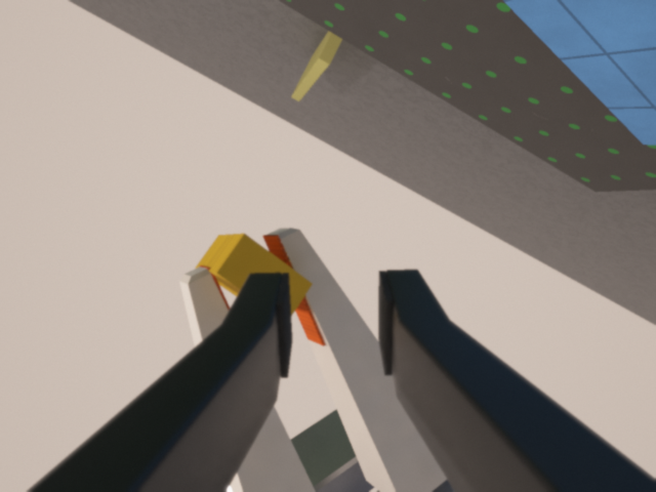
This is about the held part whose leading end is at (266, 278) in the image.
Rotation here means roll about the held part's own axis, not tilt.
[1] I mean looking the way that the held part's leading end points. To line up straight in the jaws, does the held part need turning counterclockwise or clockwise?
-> counterclockwise
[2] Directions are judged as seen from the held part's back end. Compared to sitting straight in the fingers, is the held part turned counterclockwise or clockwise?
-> clockwise
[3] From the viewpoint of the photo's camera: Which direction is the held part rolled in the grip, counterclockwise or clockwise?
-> counterclockwise
